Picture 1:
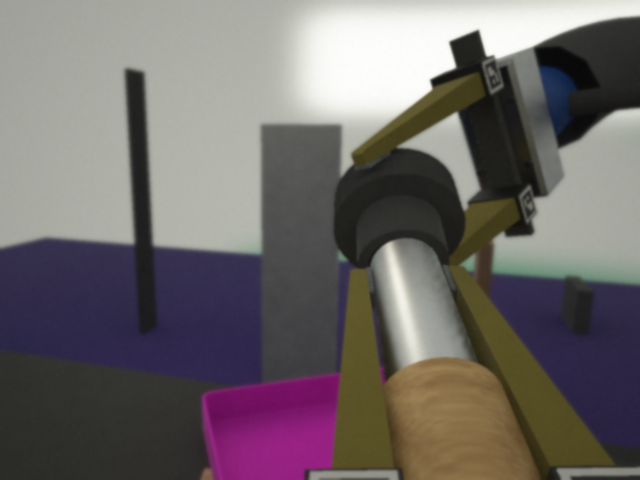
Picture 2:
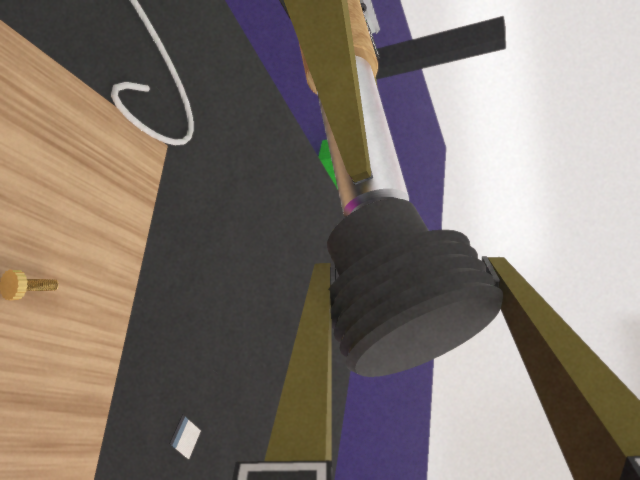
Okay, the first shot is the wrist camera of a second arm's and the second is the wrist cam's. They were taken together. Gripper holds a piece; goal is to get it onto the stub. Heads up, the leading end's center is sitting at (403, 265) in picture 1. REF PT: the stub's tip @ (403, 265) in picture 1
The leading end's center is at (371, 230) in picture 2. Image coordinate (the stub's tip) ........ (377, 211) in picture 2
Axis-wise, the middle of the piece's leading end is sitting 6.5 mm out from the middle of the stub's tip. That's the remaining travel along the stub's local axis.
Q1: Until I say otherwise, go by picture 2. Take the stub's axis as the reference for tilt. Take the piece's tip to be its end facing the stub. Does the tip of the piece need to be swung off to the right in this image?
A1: Yes.

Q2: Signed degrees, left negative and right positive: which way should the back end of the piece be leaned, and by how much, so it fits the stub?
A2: -12°

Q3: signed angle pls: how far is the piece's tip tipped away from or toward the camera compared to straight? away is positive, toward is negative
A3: +4°

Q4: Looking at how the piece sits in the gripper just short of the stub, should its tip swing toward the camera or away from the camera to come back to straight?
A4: Its tip should swing 4° toward the camera.
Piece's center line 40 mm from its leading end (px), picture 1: (395, 202)
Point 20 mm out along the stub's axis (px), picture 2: (390, 262)
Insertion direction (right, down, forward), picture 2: [-0.16, -0.88, 0.44]
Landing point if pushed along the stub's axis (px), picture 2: (367, 214)
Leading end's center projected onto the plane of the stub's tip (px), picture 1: (405, 274)
